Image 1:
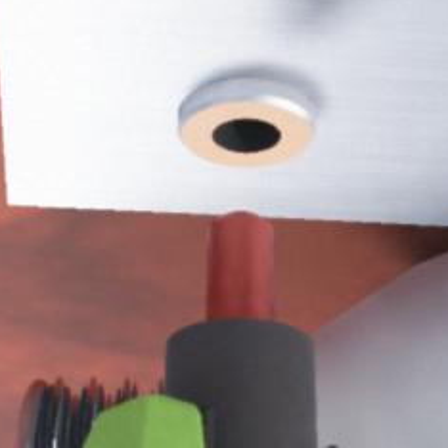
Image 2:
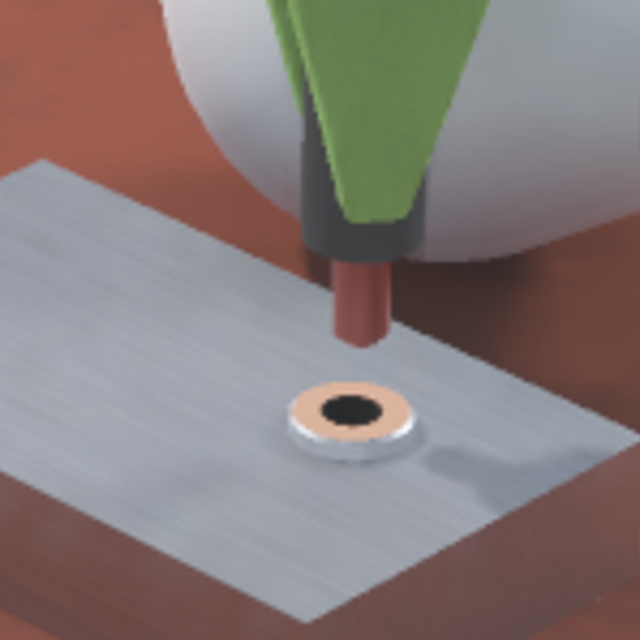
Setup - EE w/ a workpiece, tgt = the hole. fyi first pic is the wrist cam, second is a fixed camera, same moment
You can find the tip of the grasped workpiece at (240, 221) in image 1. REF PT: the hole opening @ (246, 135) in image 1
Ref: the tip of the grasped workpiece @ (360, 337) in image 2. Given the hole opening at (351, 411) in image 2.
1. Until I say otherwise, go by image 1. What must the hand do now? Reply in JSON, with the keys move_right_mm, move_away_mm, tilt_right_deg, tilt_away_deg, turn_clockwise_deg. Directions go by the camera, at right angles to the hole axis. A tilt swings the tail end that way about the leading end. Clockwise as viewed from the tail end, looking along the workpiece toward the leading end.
{"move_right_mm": 0.5, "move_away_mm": -0.5, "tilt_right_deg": 0, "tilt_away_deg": 0, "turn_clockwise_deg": 0}
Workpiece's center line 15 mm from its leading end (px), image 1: (239, 397)
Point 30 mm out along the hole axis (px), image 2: (357, 128)
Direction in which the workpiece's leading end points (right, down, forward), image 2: [-0.04, 0.81, 0.59]
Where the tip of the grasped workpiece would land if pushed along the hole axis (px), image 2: (359, 410)
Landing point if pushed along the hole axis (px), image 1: (240, 138)
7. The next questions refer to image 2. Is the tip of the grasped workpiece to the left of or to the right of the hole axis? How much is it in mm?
Right, 1 mm
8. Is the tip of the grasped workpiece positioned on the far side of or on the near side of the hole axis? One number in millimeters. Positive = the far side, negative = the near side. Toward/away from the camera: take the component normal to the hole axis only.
0
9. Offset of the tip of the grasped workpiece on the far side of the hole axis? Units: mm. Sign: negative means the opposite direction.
0
